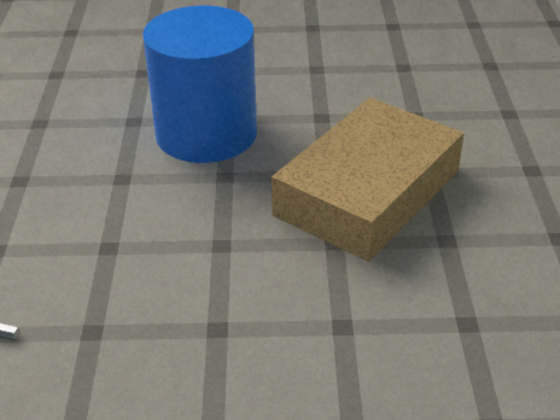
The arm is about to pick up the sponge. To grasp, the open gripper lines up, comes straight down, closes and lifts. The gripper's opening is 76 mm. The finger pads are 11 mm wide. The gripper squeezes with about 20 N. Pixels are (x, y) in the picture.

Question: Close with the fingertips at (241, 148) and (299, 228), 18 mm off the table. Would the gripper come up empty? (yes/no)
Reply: yes
